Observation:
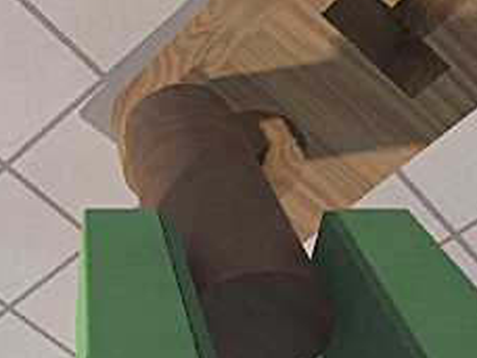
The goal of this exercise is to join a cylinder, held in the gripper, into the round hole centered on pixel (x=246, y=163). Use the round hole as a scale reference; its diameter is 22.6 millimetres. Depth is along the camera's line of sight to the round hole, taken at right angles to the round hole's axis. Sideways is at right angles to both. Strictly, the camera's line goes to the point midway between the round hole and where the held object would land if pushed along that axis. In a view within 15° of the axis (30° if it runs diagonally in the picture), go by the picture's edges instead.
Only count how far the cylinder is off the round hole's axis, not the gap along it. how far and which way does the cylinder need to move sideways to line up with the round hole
8.8 mm right
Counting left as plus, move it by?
-8.8 mm
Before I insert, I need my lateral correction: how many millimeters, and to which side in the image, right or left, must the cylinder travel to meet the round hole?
8.8 mm, right
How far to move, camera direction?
12.2 mm away from the camera.
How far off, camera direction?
12.2 mm too close to the camera.
